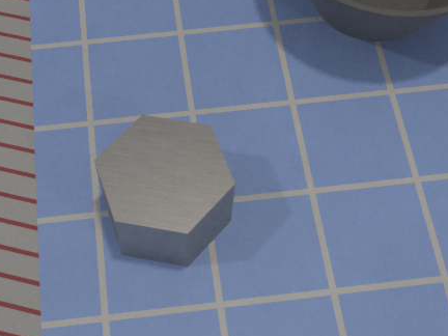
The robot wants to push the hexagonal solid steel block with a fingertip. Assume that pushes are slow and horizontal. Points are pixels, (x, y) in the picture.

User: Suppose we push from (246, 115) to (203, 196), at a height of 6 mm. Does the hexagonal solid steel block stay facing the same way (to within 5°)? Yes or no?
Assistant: No

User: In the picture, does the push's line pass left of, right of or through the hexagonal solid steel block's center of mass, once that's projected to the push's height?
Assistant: Right of it
